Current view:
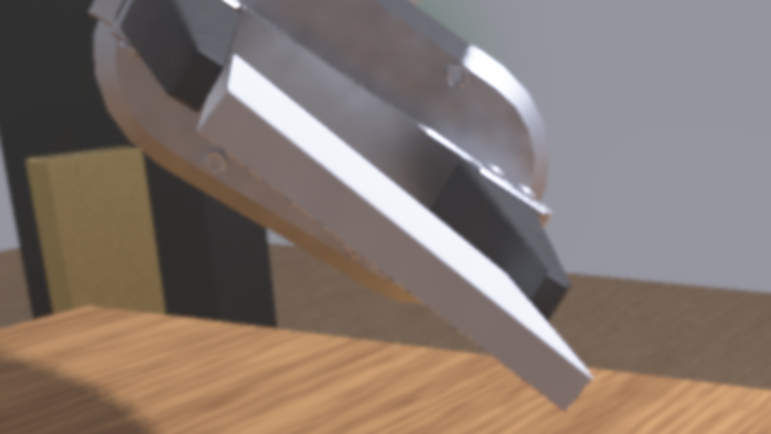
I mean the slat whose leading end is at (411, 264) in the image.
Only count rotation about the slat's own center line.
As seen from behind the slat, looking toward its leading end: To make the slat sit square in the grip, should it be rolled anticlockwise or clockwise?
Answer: clockwise
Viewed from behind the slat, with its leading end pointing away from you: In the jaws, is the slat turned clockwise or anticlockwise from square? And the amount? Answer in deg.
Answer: 7° anticlockwise
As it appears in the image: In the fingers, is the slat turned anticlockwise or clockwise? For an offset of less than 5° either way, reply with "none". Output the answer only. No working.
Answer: clockwise
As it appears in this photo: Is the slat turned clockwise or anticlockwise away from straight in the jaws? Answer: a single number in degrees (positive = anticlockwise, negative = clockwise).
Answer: -7
